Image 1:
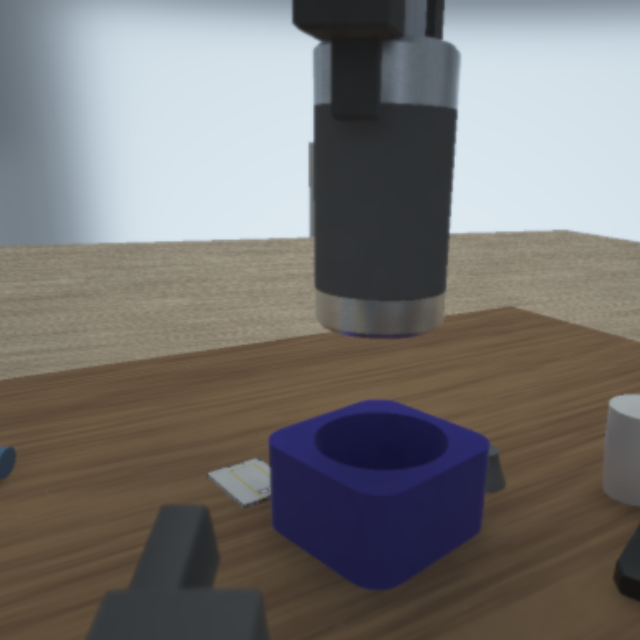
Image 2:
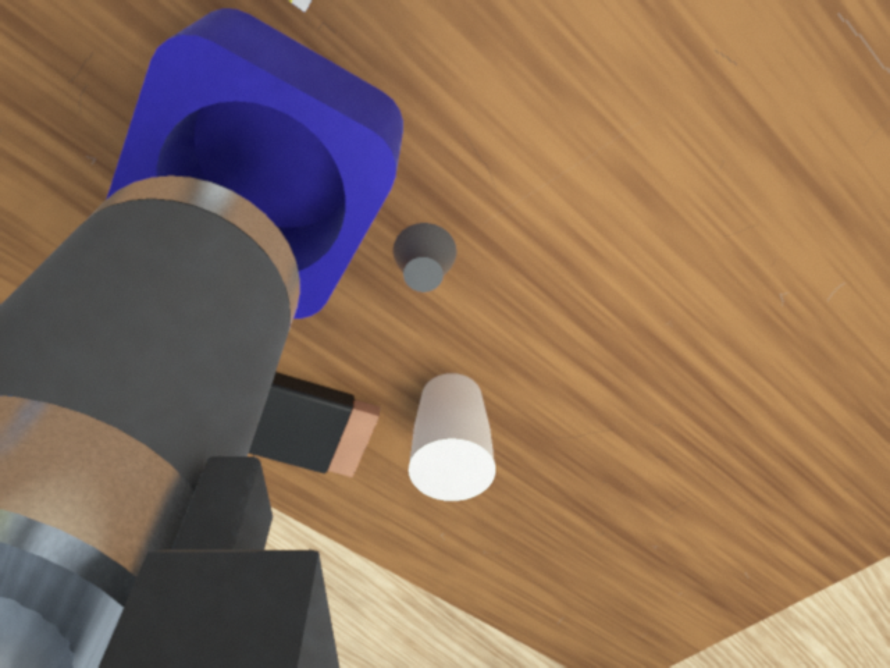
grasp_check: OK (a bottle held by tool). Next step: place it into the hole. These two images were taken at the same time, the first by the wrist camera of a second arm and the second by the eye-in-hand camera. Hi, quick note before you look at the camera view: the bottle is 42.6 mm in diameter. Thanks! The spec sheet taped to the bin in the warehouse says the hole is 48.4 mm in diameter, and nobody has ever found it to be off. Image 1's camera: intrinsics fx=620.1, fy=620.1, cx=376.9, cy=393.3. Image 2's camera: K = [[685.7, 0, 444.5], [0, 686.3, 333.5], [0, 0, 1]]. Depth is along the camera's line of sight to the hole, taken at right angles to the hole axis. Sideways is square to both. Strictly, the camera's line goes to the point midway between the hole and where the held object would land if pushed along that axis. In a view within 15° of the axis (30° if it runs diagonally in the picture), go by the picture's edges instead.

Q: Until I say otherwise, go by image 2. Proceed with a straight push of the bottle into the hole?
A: Yes. It's lined up and straight, so slide it straight in.
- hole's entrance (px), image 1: [381, 438]
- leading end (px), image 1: [379, 323]
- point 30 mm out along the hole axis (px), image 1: [383, 358]
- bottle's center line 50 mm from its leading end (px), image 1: [383, 163]
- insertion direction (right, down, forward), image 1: [-0.02, 0.93, 0.36]
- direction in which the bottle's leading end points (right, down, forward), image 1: [-0.03, 0.93, 0.36]
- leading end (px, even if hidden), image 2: [197, 271]
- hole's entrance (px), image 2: [252, 196]
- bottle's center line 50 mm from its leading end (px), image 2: [95, 440]
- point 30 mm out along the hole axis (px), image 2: [220, 250]
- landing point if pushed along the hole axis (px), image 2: [247, 189]
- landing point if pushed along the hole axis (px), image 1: [376, 438]
